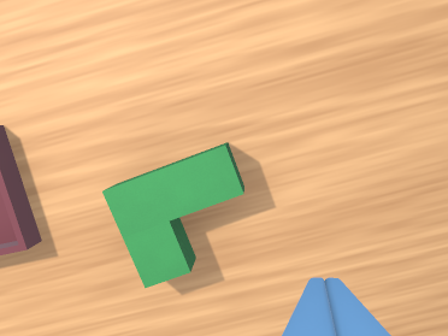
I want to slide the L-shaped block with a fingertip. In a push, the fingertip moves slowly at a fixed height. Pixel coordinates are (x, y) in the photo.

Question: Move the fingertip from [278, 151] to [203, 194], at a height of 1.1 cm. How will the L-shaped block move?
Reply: It slides along with almost no turn.
